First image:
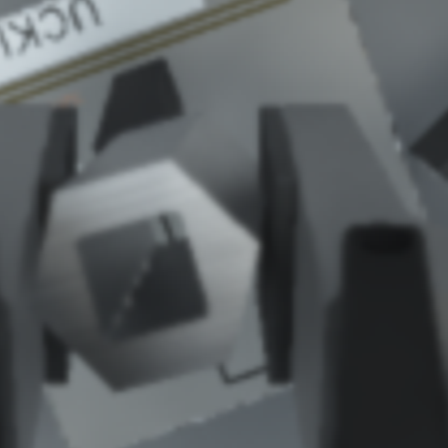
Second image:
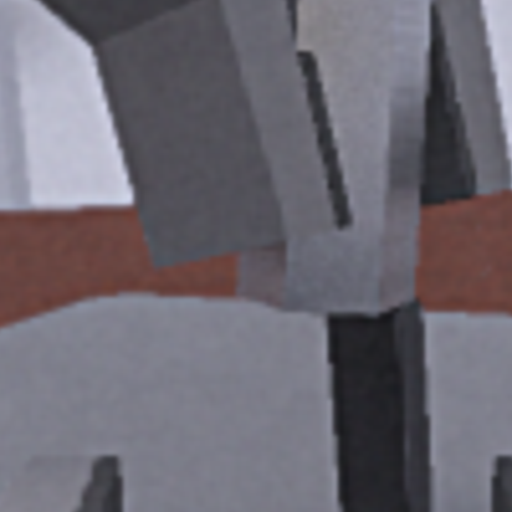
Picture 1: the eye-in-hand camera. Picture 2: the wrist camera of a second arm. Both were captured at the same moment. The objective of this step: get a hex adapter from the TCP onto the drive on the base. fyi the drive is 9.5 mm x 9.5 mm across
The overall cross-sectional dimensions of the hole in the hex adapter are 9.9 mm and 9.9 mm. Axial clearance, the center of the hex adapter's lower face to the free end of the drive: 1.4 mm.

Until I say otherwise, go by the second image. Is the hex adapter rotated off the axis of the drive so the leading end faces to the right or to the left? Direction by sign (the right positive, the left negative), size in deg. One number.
-7

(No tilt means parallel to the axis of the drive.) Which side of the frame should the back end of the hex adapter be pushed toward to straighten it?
Left

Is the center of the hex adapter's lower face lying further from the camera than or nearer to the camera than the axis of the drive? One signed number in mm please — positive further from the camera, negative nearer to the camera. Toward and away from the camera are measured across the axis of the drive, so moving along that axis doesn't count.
-1.7

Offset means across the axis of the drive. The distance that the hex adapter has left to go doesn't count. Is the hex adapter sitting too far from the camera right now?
No

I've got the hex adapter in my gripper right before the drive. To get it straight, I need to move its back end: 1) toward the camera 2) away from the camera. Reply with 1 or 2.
1

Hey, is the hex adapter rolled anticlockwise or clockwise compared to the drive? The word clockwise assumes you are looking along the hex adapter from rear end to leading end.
Clockwise
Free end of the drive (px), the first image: x=140, y=167
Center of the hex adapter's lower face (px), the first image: x=184, y=195
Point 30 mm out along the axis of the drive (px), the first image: x=134, y=237
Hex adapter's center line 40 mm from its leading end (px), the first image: x=143, y=276
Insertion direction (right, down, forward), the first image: [0.00, -0.10, 0.99]
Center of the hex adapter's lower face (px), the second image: x=325, y=299
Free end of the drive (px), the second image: x=374, y=304
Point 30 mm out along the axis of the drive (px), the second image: x=357, y=55
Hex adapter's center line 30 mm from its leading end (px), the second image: x=338, y=47
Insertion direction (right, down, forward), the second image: [0.08, 0.96, 0.25]
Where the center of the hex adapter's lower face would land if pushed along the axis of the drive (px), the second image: x=326, y=311
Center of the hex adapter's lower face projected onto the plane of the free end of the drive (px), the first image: x=183, y=192
